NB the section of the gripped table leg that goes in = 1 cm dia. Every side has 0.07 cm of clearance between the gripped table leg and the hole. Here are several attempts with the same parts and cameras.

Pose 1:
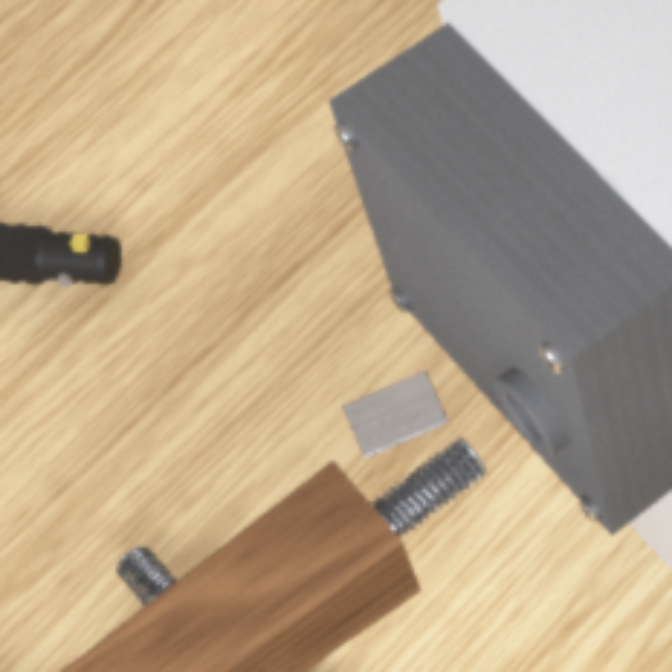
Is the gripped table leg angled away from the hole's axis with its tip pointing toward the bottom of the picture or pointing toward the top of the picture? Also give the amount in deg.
0 degrees
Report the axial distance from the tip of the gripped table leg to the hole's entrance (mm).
11.8 mm

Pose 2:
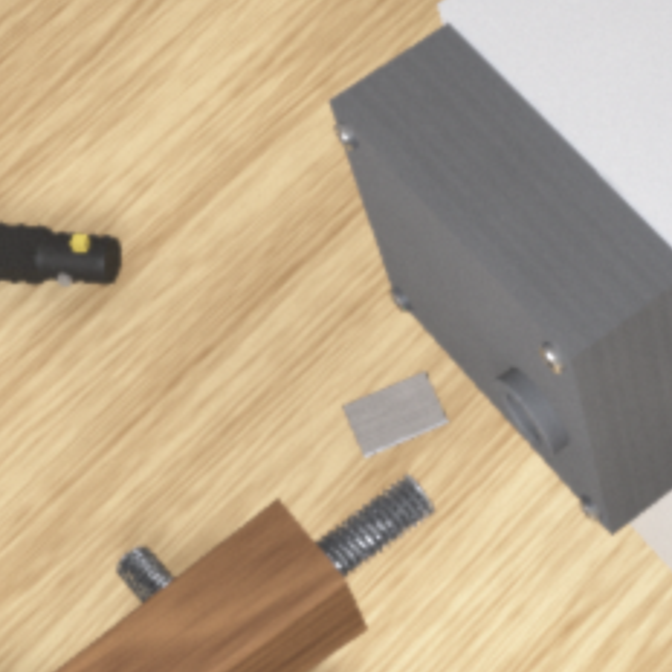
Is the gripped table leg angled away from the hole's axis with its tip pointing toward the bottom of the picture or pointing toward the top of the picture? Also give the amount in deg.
0 degrees
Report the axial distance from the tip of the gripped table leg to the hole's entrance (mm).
24.2 mm
